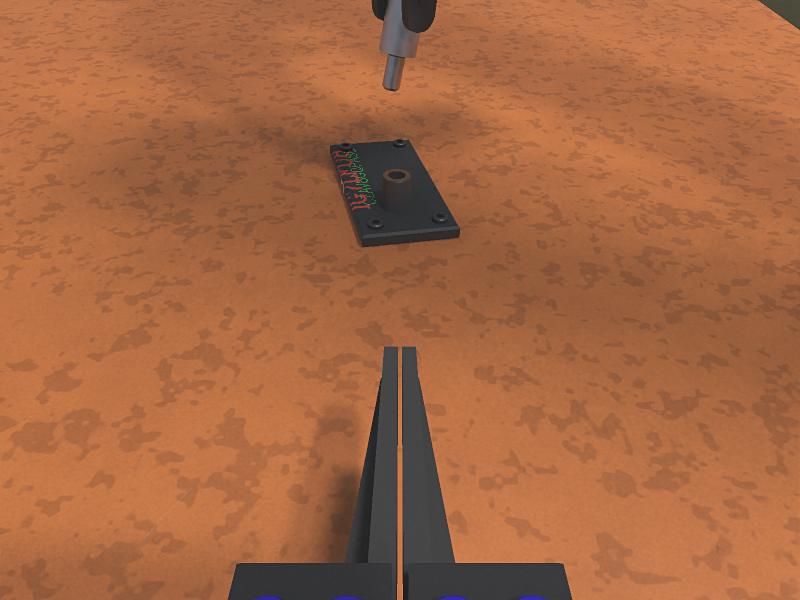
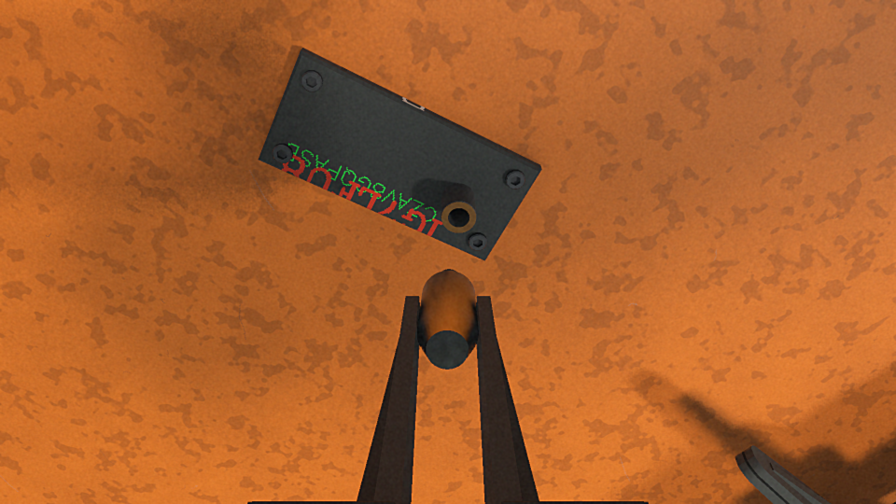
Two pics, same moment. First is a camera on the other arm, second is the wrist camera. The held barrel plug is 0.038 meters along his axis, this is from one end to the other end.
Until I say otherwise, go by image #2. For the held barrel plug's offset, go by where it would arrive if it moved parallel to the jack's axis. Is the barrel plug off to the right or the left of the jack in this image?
The left

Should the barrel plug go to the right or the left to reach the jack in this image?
The right

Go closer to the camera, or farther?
Closer.

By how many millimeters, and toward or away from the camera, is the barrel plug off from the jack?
1.4 mm away from the camera.

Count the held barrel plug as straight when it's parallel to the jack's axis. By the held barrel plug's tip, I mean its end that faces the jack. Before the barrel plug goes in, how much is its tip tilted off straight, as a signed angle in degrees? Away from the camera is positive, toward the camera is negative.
+13°
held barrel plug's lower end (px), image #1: (390, 89)
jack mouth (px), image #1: (396, 175)
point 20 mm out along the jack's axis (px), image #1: (398, 117)
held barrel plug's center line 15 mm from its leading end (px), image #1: (399, 39)
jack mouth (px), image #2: (458, 217)
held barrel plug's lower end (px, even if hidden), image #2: (449, 279)
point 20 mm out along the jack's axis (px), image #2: (460, 255)
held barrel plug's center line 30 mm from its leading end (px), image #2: (447, 331)
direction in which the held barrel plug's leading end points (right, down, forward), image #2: [0.01, -0.28, 0.96]
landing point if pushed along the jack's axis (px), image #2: (448, 222)
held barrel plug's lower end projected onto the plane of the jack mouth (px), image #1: (388, 173)

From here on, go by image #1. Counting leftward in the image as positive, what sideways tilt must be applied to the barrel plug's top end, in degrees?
10°

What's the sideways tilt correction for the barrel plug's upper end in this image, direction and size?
Left, 10°

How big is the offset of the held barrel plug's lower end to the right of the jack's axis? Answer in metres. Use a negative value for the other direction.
-0.0028
